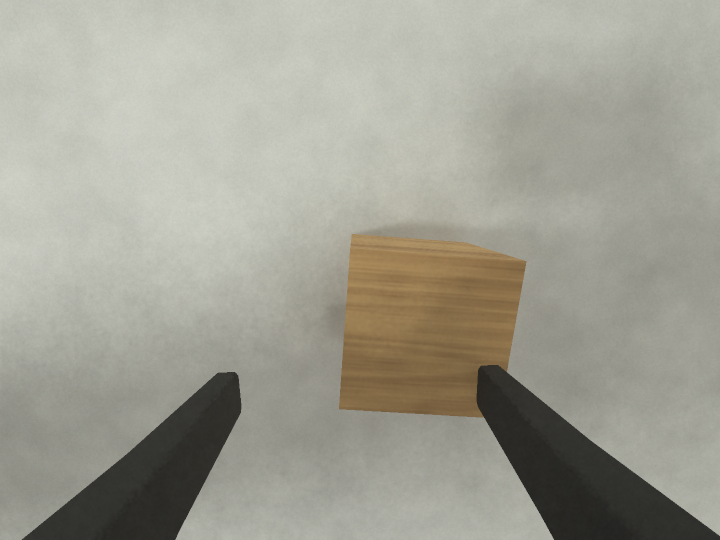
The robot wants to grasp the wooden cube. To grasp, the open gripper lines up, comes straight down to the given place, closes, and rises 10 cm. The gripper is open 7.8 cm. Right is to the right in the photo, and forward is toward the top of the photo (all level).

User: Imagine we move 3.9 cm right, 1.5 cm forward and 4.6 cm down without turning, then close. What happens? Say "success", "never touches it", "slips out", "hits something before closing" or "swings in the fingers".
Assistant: hits something before closing

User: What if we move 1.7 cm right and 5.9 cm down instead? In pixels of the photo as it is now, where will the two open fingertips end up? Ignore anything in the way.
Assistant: (314, 326) and (466, 322)

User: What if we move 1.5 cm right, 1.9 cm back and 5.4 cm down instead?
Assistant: (310, 364) and (463, 360)

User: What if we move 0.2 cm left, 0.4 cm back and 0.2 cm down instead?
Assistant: (237, 399) and (468, 392)

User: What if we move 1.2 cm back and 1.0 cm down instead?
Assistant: (251, 406) and (465, 400)

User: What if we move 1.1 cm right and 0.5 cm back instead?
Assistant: (275, 404) and (509, 397)

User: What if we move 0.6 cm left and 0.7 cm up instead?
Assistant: (212, 403) and (466, 396)
